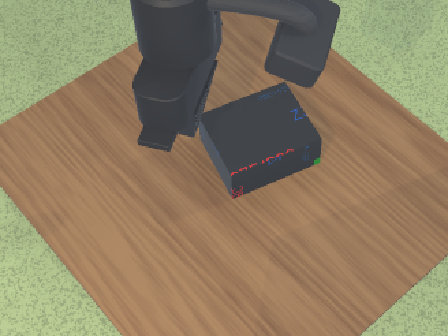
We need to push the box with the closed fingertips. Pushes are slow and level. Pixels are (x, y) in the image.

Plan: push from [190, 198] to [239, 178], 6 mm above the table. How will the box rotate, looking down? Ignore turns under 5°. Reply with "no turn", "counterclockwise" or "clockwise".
counterclockwise
